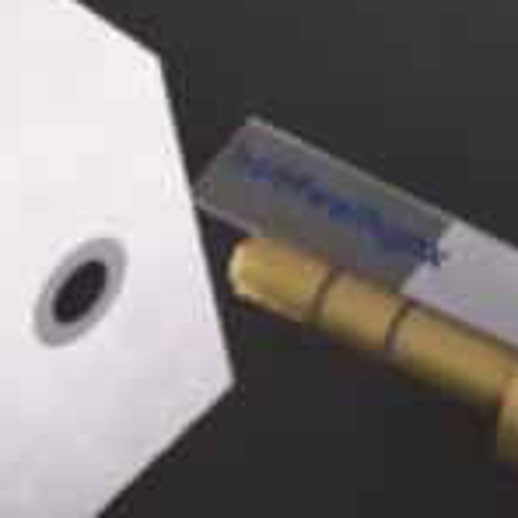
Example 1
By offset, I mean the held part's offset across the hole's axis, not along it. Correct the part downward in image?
Yes
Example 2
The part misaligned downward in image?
No
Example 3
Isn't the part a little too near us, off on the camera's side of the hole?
No
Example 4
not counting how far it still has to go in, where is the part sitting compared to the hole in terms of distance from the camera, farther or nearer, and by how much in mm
farther, 6.2 mm
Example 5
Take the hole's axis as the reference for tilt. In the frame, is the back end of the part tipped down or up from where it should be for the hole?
up
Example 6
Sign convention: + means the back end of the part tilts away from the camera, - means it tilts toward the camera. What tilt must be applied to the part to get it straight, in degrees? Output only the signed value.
-4
